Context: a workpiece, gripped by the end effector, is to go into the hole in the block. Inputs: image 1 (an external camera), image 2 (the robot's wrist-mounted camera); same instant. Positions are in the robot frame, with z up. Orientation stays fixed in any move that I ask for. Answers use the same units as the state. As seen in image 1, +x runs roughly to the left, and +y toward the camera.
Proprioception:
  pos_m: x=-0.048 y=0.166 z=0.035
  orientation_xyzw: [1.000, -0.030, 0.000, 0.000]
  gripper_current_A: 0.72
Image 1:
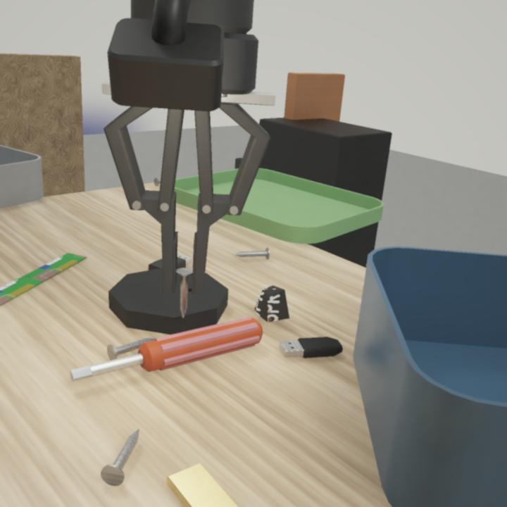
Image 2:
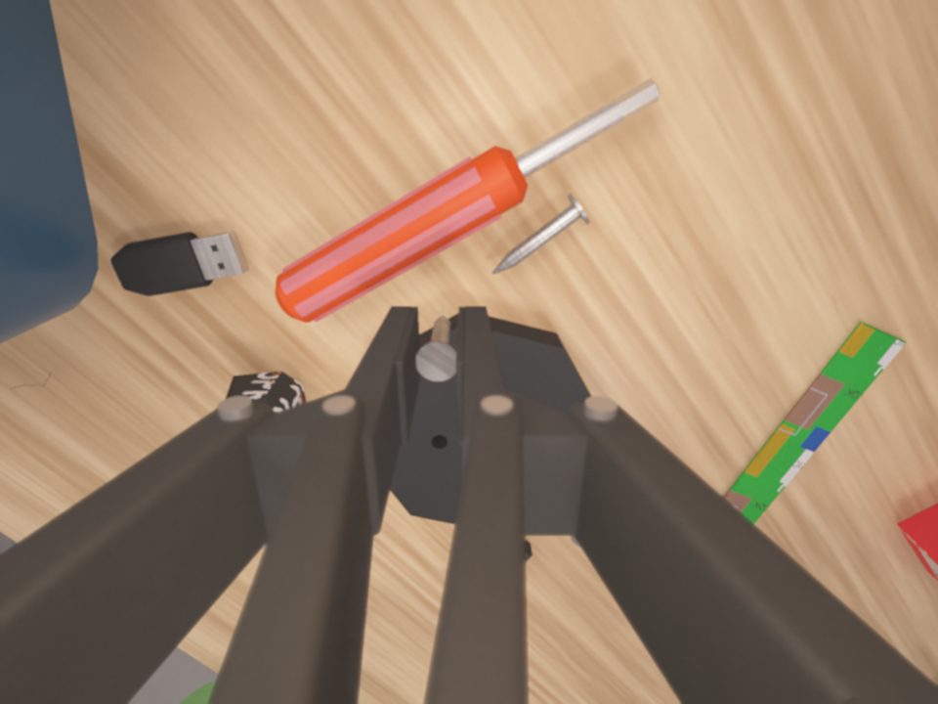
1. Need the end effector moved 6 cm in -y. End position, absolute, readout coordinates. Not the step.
x=-0.048 y=0.106 z=0.035
